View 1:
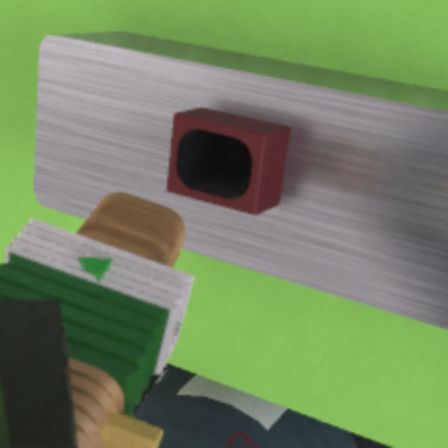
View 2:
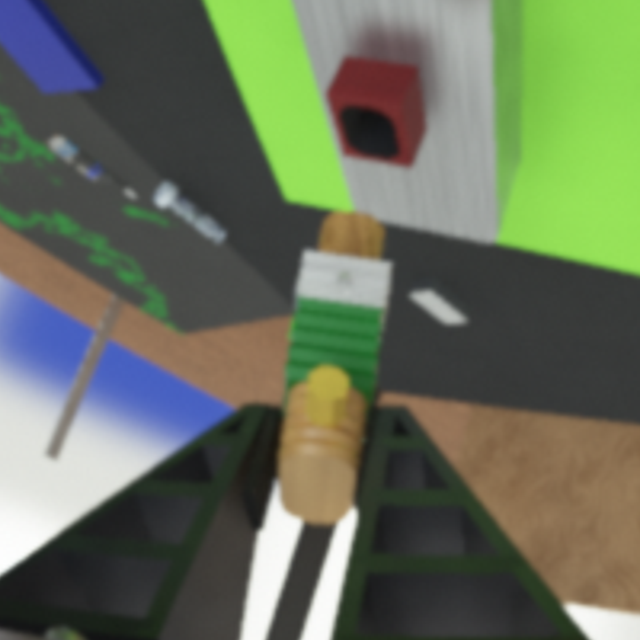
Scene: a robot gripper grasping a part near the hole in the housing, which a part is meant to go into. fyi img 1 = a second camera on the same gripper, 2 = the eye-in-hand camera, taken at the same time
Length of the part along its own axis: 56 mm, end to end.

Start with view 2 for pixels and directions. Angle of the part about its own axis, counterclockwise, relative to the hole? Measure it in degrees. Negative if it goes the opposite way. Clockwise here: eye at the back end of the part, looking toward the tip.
-12.3
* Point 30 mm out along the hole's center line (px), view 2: (322, 245)
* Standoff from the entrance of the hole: 29 mm
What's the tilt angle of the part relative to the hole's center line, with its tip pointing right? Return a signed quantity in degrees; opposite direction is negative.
-8.4
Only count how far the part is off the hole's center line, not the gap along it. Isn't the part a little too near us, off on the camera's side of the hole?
Yes
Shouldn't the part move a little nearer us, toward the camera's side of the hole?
No
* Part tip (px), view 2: (352, 240)
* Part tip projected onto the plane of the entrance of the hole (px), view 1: (217, 196)
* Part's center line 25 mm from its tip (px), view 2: (337, 337)
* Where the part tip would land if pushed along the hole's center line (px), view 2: (396, 132)
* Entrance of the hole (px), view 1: (213, 164)
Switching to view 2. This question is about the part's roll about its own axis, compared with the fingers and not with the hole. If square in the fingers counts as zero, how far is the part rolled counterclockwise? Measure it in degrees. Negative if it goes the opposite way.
-12.3
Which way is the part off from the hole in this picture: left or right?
right
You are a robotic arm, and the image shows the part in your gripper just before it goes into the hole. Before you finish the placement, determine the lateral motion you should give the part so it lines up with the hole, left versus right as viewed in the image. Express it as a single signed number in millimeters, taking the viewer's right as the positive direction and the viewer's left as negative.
-5 mm
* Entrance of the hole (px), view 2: (369, 133)
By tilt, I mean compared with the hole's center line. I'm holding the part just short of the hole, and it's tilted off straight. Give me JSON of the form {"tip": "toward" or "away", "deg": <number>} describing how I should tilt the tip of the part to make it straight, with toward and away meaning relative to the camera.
{"tip": "toward", "deg": 19.5}
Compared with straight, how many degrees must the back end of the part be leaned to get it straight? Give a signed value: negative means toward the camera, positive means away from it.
+19.5°
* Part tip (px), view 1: (142, 225)
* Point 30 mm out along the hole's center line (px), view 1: (132, 190)
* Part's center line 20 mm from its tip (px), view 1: (101, 286)
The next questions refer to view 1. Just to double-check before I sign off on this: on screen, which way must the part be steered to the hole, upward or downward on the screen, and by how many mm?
Upward, 7 mm
